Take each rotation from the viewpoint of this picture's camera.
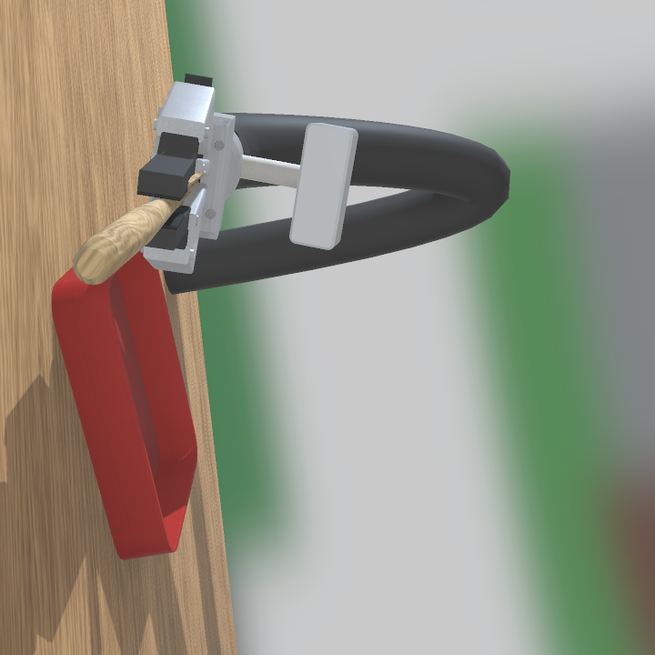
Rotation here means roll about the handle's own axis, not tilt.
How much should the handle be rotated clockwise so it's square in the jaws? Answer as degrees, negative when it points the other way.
-28.0
